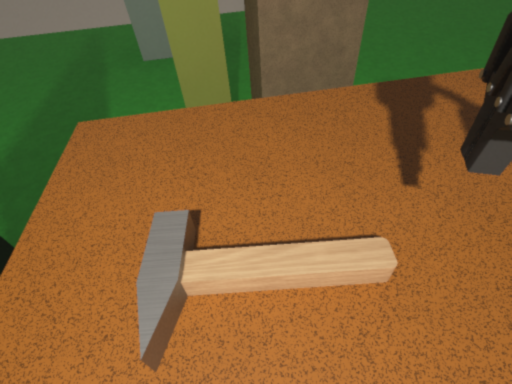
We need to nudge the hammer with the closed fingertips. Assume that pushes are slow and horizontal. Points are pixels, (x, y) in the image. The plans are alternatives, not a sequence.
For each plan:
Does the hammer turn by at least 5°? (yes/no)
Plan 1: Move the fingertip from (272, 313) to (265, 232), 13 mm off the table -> yes
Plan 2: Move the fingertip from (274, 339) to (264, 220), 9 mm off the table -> yes
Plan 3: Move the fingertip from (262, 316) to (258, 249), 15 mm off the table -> yes
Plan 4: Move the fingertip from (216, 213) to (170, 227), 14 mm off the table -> yes
